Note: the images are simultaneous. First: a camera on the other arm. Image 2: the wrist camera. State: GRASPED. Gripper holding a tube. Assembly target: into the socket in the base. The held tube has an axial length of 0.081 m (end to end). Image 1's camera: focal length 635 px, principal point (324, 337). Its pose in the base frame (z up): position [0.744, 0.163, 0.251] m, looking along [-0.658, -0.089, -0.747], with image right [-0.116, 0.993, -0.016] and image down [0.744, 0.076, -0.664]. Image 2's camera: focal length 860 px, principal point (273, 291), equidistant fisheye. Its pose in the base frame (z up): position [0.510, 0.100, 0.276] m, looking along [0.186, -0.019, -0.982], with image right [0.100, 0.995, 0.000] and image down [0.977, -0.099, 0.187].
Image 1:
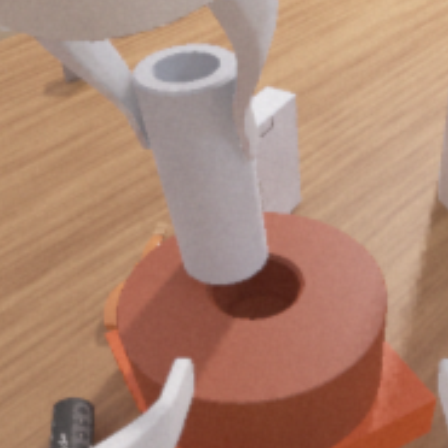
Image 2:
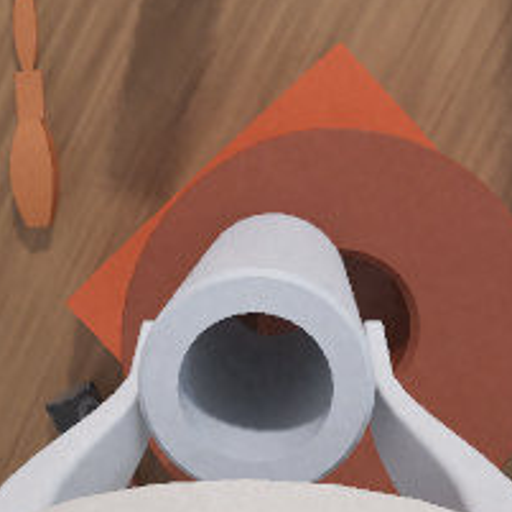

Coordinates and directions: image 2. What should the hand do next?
Shift the tube 16.1 mm to the right and 11.1 mm toward the bottom of the picture. Then slide it straight in.
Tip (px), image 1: (225, 255)
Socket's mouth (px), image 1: (255, 284)
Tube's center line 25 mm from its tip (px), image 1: (215, 206)
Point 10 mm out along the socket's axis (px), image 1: (253, 266)
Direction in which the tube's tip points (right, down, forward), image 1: [0.05, 0.67, 0.74]
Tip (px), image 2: (273, 288)
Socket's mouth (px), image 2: (338, 330)
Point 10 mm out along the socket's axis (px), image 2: (341, 340)
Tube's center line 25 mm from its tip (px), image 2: (269, 309)
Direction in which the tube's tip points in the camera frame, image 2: [0.03, -0.19, 0.98]
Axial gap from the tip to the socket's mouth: 3.4 mm
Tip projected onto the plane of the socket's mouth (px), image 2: (273, 285)
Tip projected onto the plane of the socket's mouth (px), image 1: (226, 261)

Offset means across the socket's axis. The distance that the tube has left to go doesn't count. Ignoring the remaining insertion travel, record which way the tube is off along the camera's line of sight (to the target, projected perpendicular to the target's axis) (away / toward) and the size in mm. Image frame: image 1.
Away, 16.6 mm

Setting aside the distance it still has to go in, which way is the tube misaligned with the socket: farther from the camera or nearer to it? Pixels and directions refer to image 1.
Farther
